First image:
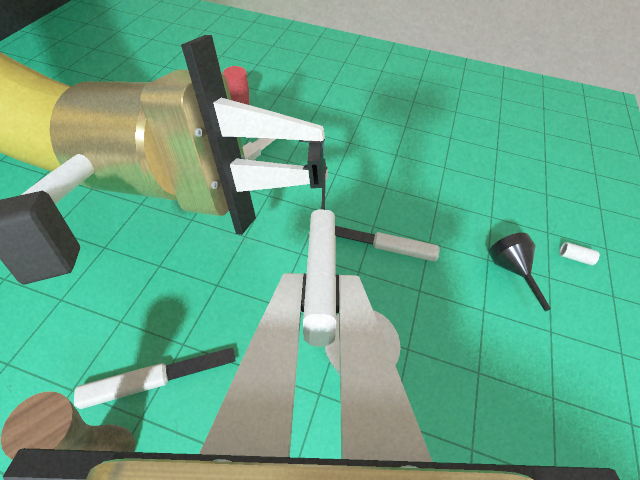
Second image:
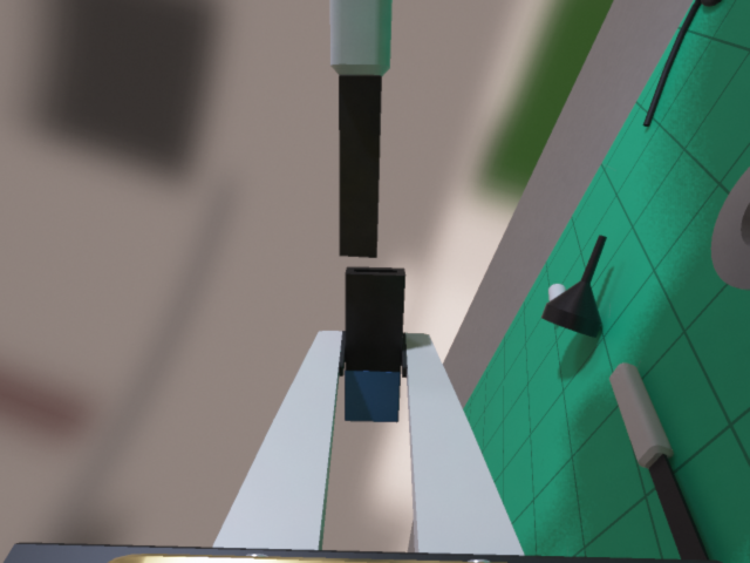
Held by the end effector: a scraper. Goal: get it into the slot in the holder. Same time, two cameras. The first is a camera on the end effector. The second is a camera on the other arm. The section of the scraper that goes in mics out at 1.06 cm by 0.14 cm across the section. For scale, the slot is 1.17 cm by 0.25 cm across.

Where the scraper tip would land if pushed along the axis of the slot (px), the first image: x=324, y=165
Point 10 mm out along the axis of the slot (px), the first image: x=314, y=184
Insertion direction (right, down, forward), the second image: [-0.02, 0.95, 0.32]
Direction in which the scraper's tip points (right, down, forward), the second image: [-0.02, 0.95, 0.32]
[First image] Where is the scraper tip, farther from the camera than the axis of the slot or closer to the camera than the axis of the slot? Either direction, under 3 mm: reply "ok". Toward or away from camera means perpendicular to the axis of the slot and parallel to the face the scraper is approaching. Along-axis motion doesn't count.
Closer
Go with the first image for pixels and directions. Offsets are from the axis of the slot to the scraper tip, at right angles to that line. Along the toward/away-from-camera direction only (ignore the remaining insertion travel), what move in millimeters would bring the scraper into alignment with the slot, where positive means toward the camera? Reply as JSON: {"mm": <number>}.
{"mm": -5.6}
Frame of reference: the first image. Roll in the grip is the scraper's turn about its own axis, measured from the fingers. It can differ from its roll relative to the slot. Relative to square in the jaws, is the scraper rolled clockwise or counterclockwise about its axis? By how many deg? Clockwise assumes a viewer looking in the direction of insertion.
0 degrees
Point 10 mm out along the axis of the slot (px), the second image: x=376, y=234
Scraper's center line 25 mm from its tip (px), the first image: x=323, y=193
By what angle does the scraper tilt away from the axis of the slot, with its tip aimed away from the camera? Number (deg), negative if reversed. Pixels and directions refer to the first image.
0
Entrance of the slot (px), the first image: x=315, y=174
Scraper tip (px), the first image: x=324, y=167
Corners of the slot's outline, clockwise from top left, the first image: x=311, y=164, x=316, y=164, x=318, y=184, x=314, y=184
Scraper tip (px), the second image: x=358, y=256
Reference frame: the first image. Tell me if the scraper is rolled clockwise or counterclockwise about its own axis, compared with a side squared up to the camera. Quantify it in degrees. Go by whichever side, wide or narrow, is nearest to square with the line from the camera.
0 degrees
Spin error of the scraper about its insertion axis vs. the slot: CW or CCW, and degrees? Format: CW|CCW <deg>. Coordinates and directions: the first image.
CW 7
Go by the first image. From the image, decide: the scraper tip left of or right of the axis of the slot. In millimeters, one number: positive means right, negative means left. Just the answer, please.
4.5
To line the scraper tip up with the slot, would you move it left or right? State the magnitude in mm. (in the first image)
4.5 mm left
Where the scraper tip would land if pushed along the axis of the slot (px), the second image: x=358, y=265
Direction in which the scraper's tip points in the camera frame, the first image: [0.02, -0.62, 0.78]
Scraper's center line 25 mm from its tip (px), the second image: x=359, y=165
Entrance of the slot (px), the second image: x=375, y=270
